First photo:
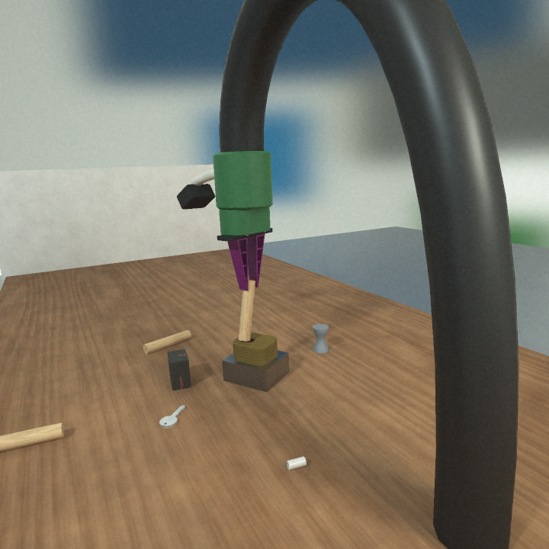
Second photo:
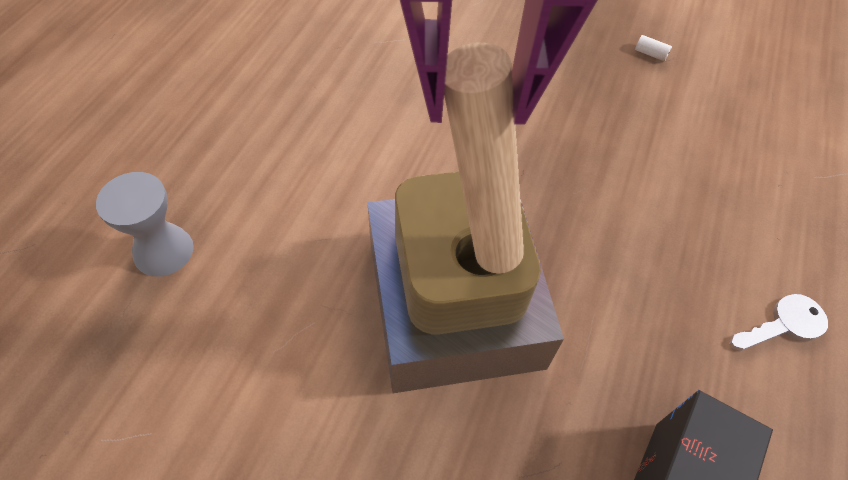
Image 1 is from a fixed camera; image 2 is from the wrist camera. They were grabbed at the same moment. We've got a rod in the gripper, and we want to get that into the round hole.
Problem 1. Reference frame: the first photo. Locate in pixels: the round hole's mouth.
[248, 339]
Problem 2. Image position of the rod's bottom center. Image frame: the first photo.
[244, 339]
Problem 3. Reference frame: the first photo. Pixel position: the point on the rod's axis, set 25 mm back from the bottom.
[245, 322]
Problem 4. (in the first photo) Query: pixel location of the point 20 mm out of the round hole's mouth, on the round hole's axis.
[247, 326]
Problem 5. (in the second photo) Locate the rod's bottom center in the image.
[499, 252]
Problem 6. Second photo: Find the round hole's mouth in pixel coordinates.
[480, 250]
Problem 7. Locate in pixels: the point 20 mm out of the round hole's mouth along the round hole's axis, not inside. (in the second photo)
[487, 218]
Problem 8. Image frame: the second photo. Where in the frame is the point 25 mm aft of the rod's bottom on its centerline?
[494, 211]
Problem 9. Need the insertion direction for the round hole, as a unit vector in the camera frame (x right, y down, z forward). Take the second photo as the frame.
[-0.03, 0.54, 0.84]
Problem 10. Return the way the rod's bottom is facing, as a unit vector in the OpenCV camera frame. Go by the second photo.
[0.17, 0.53, 0.83]
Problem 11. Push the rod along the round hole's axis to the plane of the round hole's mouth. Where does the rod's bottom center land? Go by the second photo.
[498, 255]
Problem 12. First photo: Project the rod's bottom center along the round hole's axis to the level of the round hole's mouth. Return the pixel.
[244, 340]
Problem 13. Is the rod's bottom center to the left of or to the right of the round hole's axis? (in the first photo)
left
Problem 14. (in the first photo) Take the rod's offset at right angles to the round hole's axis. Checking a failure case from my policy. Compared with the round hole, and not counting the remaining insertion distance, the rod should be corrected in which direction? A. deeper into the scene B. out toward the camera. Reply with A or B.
A
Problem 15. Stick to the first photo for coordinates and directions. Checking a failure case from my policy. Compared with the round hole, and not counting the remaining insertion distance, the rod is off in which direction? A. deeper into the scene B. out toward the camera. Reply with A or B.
B
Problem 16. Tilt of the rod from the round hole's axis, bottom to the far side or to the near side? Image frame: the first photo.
near side
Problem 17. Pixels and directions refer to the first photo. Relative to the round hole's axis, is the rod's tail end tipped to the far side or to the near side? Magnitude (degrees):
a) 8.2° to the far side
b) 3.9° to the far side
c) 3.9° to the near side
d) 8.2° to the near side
a
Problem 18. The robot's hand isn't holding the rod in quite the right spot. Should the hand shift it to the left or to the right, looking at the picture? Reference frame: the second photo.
It should shift it to the left.
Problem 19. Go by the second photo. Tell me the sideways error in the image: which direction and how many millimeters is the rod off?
Right, 6.5 mm
